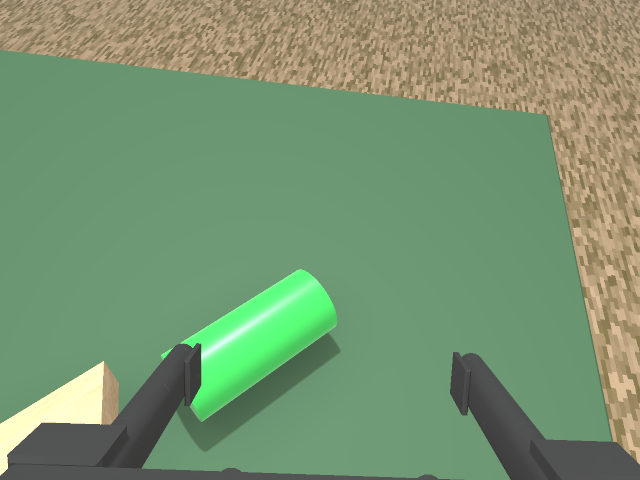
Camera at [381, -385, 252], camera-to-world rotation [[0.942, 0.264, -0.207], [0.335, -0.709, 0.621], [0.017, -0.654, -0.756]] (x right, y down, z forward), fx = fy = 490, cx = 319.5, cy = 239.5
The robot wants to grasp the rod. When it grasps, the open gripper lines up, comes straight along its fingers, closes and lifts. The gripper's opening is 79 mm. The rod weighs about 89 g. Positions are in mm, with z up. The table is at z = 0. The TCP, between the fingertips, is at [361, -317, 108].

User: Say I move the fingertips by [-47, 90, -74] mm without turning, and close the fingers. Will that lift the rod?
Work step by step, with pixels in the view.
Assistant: Open fingertips: [227, 260] and [366, 264]
Their height above the table: 34 mm
Way in: clear.
The fingers overlap it by 15 mm from their tips.
They meet a corner or a slope.
That's too steep for friction to hold.
Answer: No

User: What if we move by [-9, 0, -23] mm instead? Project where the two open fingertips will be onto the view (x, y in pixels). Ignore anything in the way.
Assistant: [189, 385] and [411, 392]

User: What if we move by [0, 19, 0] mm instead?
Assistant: [228, 316] and [460, 324]

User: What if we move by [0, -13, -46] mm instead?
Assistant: [205, 452] and [417, 459]

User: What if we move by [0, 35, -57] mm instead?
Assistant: [260, 356] and [436, 362]
